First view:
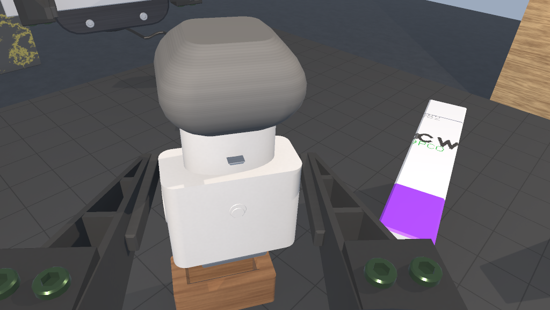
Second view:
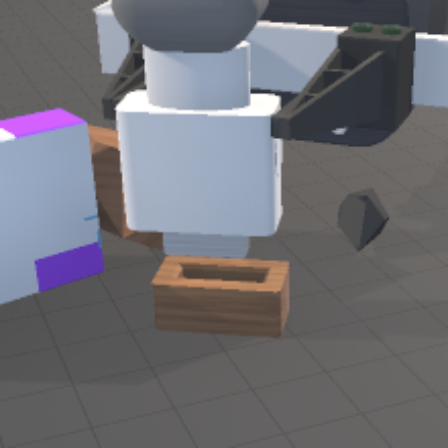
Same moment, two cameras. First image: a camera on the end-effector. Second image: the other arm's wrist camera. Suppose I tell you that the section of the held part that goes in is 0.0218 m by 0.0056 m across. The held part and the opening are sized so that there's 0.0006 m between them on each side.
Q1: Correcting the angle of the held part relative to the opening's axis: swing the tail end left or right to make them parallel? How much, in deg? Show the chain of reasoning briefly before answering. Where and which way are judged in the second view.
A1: Tip at (207, 252)
50 mm back along its center line: (196, 61)
If it were straight, that would be at (196, 61)
The difference has a component of 0.0 px right
At about 4.23 px/mm, that's 0.0 / 4.23 = 0.0 mm
Its tail end leans asin(0.0 / 50) = 0° that way
Final answer: 0°
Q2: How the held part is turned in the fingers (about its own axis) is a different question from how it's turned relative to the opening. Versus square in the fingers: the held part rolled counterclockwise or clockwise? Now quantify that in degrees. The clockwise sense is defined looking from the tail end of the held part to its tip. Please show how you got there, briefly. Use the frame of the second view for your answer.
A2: Across its tip, its midline runs from (168, 250) to (245, 254)
Square in the fingers, that would run from (171, 246) to (243, 258)
So it's rolled about 13° counterclockwise
Final answer: 13° counterclockwise
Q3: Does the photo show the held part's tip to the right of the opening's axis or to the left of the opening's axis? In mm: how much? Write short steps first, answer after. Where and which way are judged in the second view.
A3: Tip at (207, 252), opening at (221, 272)
Gap along the axis ≈ 5.4 mm
Pushed straight in, it lands at (208, 270)
Its miss has a component of 13.4 px left
Scale that way ≈ 3.77 px/mm
Offset = 13.4 / 3.77 = 3.6 mm
Final answer: 3.6 mm left
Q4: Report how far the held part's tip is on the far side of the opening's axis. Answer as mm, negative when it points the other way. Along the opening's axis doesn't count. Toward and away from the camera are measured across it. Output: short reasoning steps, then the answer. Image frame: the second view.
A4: The second view: tip at (207, 252), opening at (221, 272)
The first view: tip at (233, 255), opening at (222, 266)
Let g be the gap along the axis, d the offset away from the second view's camera, and s the offset to the right in the second view
s ≈ -3.5 mm
In the second view it looks 5.5 mm out along the axis: 0.9 g + 0.45 d = 5.5
In the first view it looks 3.2 mm out along the axis: 0.63 g - 0.73 d - 0.27 s = 3.2
Solving: g = 5.3 mm, d = 1.5 mm
Final answer: 1.5
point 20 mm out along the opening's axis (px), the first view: (220, 225)
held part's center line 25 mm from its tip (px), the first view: (231, 200)
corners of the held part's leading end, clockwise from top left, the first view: (201, 255), (261, 243), (265, 255), (203, 267)
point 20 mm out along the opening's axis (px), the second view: (218, 202)
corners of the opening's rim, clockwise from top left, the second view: (182, 264), (266, 269), (262, 281), (176, 276)
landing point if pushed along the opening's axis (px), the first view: (233, 265)
